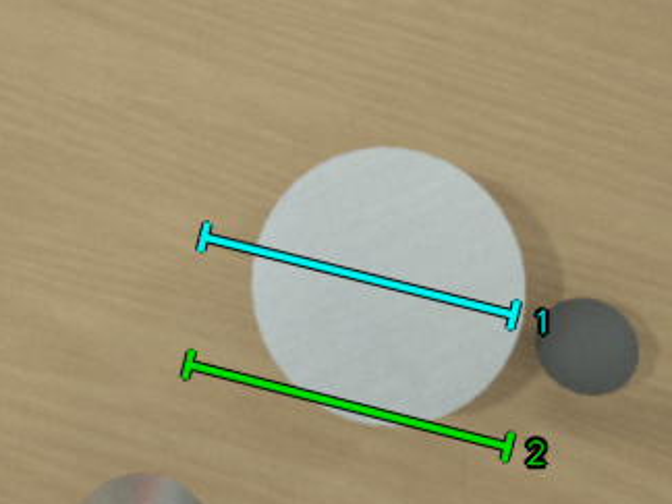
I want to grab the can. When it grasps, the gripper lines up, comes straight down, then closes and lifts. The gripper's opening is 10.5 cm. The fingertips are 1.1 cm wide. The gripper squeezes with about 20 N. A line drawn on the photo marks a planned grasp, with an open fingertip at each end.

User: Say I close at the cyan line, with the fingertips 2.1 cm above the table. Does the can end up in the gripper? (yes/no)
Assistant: yes
